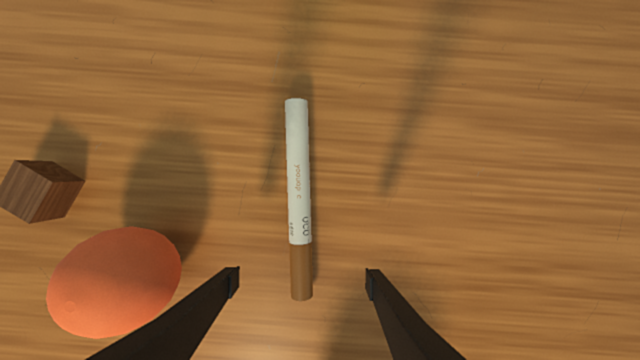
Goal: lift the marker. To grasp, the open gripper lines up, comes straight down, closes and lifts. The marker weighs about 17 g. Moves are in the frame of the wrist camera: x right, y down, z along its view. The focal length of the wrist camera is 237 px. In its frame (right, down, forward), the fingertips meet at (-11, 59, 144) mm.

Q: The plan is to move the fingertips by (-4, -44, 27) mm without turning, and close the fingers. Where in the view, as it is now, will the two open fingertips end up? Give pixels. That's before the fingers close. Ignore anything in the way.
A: (247, 200) and (352, 201)

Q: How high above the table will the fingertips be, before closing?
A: 8 mm

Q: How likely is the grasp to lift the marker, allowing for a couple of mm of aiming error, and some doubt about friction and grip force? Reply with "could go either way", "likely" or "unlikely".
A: likely
